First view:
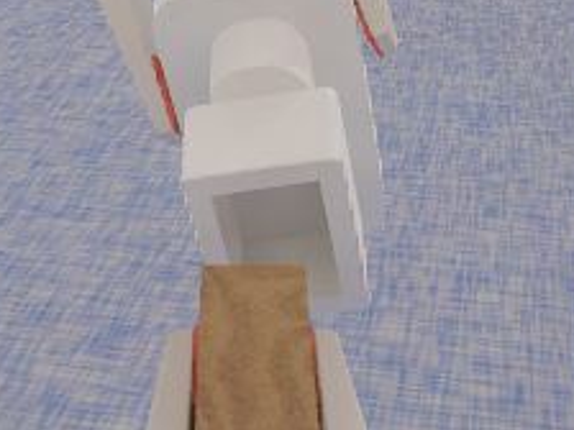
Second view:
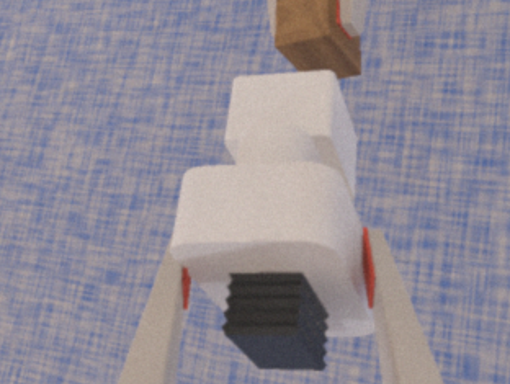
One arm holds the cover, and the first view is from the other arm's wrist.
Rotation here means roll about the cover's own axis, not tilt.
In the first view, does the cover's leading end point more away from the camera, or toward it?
Toward

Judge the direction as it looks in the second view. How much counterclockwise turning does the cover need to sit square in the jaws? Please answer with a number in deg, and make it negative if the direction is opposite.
-15

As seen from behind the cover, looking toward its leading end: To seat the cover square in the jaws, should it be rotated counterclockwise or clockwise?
Clockwise

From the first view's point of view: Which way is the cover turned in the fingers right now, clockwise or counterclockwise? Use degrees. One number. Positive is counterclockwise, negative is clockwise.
-15
